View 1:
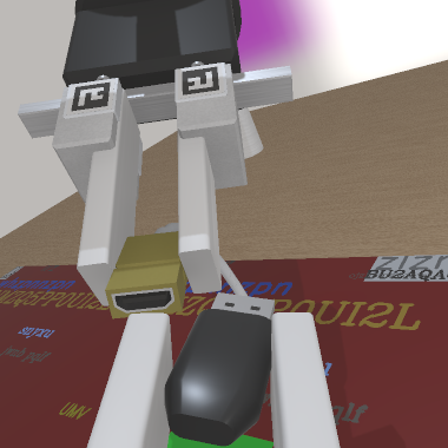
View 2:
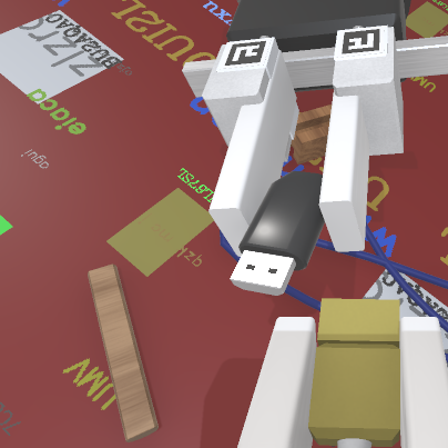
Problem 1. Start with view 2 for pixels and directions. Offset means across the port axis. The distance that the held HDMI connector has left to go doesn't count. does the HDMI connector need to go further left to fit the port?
no

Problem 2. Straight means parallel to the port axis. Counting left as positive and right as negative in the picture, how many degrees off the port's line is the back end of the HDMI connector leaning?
-13°

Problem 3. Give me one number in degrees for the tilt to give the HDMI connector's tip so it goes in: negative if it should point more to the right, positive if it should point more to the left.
-13°

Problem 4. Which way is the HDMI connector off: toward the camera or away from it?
Away from the camera, 5.1 mm.

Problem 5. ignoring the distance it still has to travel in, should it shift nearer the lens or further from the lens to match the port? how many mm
nearer the lens, 5.1 mm

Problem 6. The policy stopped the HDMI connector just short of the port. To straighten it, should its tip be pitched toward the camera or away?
Its tip should be pitched toward the camera.

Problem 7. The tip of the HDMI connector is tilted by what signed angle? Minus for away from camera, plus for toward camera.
-2°
